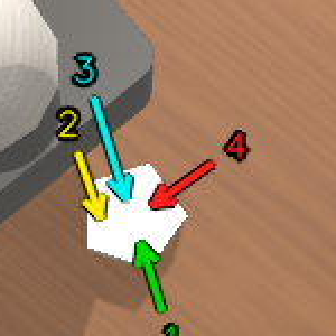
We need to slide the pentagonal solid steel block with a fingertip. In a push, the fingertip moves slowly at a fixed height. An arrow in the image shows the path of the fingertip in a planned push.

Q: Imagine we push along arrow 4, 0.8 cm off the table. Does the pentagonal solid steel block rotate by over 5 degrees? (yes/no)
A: no
